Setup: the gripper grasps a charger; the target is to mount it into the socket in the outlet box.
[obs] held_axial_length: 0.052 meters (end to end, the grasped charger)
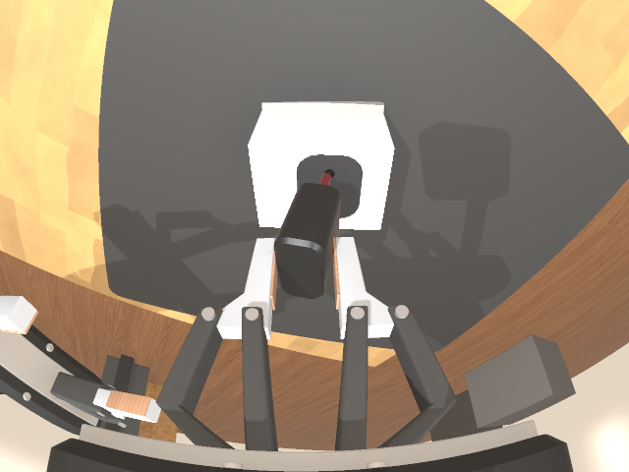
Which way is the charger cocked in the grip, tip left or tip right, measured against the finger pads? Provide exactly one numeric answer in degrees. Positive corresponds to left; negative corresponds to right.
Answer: -14

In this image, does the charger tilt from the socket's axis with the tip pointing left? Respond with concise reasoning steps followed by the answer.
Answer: Tip at x=326, y=191
50 mm back along its center line: x=300, y=269
If it were straight, that would be at x=325, y=271
The difference has a component of 24.5 px left
At about 2.58 px/mm, that's 24.5 / 2.58 = 9.5 mm
Its rear end leans asin(9.5 / 50) = 11° that way, so its tip points right
=> no

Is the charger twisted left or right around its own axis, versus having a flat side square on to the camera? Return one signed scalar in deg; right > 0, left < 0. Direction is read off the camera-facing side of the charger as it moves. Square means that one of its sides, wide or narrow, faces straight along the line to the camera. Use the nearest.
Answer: -13

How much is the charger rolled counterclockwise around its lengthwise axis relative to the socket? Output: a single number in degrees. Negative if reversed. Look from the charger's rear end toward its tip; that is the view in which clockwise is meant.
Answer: 0
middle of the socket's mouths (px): x=329, y=189
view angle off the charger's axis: 39°
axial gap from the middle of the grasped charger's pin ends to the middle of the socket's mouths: 2.9 mm
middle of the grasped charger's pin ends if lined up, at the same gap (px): x=328, y=192
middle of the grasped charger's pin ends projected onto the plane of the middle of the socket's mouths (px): x=326, y=188
